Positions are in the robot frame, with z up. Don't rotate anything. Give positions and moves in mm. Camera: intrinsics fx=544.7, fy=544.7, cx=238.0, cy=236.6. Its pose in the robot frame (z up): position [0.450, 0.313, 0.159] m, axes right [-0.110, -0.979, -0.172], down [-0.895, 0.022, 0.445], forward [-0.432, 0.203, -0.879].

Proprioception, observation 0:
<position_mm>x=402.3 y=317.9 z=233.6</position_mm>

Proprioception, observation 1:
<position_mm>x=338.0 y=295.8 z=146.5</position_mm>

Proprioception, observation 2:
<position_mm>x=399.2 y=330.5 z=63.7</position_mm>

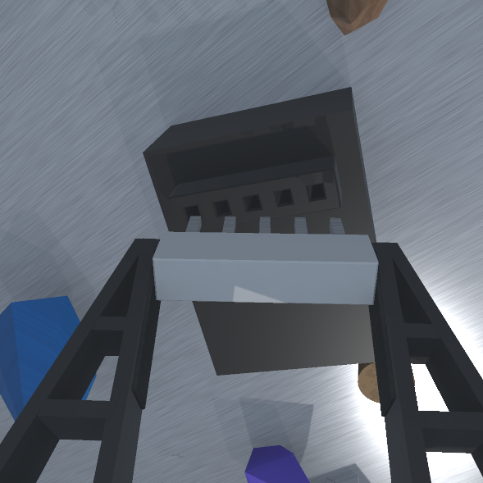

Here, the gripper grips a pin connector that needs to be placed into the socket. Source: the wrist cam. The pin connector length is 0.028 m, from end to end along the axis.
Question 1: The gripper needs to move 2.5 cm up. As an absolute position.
x=399.2 y=330.5 z=88.7
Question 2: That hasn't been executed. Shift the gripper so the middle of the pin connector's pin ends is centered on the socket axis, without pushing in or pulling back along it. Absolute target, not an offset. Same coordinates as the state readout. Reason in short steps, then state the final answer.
Now at x=399.2 y=330.5 z=63.7
Move by x=0.5 y=4.5 z=0.0
x: 399.2 + 0.5 = 399.7
y: 330.5 + 4.5 = 335.0
z: 63.7 + 0.0 = 63.7
Answer: x=399.7 y=335.0 z=63.7
